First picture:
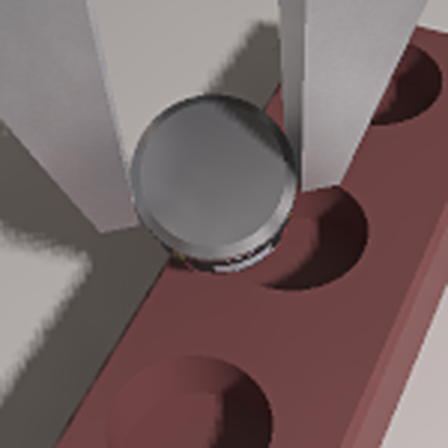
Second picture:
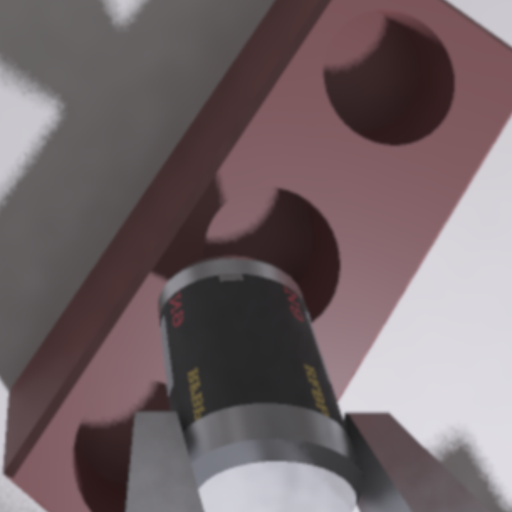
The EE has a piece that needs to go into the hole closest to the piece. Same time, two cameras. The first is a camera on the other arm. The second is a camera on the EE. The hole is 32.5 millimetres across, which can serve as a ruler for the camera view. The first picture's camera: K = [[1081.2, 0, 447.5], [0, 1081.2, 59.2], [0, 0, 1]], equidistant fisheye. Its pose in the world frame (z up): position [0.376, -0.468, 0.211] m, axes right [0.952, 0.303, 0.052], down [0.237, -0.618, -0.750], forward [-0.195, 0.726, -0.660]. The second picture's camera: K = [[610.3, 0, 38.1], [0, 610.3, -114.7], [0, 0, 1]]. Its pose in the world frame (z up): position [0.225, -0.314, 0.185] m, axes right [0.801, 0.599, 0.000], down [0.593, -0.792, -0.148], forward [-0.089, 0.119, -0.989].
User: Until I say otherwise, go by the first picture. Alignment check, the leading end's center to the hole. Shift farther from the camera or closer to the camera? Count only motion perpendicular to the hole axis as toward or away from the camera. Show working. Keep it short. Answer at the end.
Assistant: The first picture: leading end at (219, 202), hole at (294, 230)
The second picture: leading end at (226, 296), hole at (271, 259)
Let g be the gap along the axis, d the offset away from the first picture's camera, and s the offset to the right in the first picture
s ≈ -15.0 mm
In the first picture it looks 6.8 mm out along the axis: 0.64 g + 0.77 d + 0.04 s = 6.8
In the second picture it looks -0.7 mm out along the axis: 0.48 g - 0.6 d + 0.64 s = -0.7
Solving: g = 15.0 mm, d = -2.8 mm
Answer: farther
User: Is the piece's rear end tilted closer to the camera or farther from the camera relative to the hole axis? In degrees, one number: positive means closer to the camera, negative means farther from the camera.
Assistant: 33
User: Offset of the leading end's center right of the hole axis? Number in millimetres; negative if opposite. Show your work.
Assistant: Leading end at (219, 202), hole at (294, 230)
Gap along the axis ≈ 15.0 mm
Pushed straight in, it lands at (226, 248)
Its miss has a component of 69.5 px left
Scale that way ≈ 4.62 px/mm
Offset = 69.5 / 4.62 = 15.0 mm
Answer: -15.0
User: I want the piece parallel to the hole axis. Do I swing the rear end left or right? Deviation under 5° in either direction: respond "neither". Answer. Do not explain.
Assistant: neither
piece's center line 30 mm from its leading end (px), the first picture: (213, 176)
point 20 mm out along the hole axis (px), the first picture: (289, 168)
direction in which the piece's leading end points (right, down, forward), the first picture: [-0.17, 0.28, 0.94]
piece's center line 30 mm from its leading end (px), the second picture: (268, 479)
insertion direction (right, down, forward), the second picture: [0.00, 0.15, 0.99]
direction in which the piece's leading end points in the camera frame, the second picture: [0.05, -0.40, 0.91]
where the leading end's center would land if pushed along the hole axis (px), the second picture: (207, 263)
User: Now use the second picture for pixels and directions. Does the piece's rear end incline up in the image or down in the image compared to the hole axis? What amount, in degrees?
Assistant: down, 32°
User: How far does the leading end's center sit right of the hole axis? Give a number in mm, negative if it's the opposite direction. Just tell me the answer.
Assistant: -15.3
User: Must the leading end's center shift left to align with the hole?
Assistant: no
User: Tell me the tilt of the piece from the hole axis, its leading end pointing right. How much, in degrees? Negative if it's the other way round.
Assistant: 3
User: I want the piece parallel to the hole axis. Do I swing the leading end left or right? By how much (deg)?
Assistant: left, 3°
